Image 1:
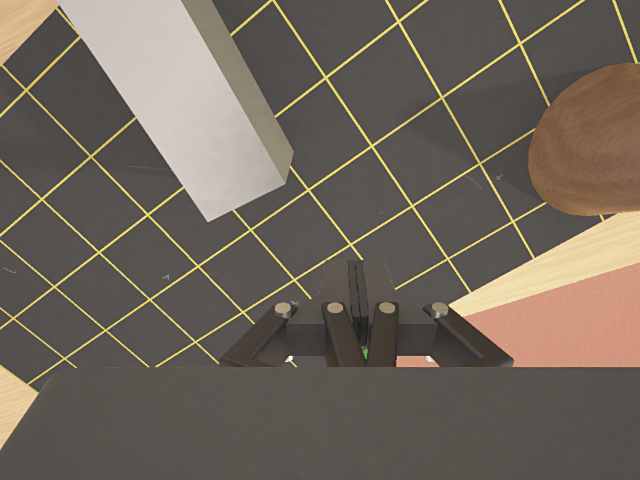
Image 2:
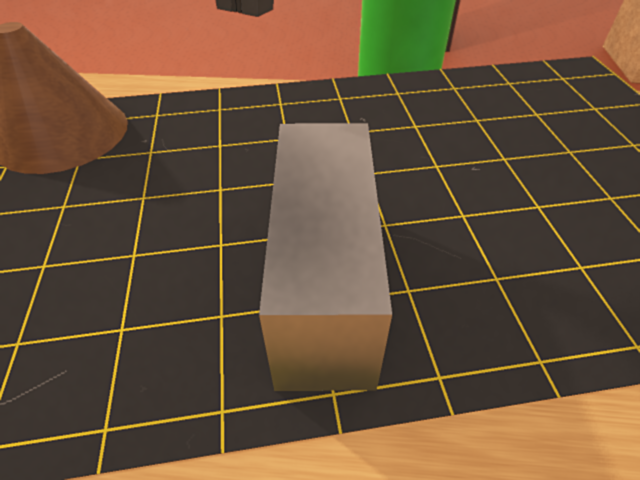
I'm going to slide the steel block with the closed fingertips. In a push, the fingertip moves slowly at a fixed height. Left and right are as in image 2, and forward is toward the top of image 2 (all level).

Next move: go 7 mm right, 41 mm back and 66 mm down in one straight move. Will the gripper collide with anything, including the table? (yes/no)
yes
